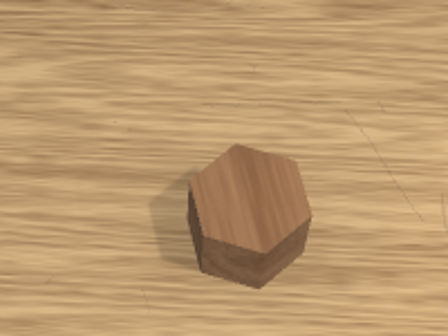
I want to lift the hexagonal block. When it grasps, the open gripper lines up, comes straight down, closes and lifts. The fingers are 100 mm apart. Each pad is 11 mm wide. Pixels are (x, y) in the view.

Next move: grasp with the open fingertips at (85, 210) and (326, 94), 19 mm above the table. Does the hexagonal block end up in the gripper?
No
